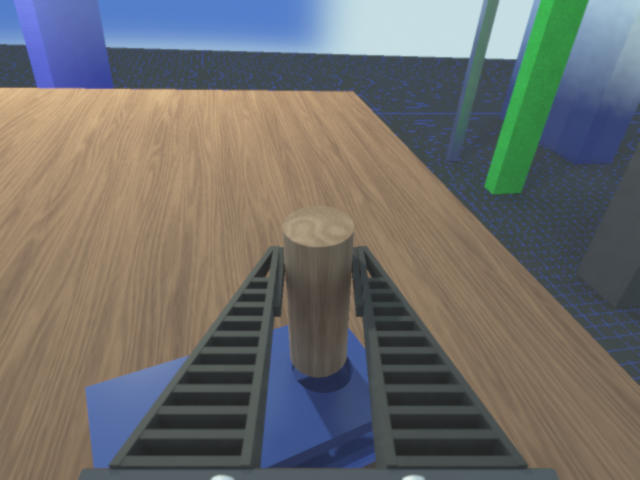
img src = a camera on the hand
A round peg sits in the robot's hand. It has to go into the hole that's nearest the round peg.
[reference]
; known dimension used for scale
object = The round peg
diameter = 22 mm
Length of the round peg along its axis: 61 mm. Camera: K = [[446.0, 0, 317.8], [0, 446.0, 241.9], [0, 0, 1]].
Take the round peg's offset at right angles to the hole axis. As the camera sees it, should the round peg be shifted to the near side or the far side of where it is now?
the near side
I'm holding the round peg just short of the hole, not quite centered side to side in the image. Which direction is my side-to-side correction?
Rightward.
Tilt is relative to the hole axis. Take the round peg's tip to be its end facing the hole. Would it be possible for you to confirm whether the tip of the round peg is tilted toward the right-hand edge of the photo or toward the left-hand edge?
It is tilted toward the right-hand edge.
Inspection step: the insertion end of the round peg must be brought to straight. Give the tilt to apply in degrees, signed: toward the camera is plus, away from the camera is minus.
4°
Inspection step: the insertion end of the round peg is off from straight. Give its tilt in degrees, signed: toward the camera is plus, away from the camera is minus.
-4°
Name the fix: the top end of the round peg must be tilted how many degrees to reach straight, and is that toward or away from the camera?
4 degrees away from the camera
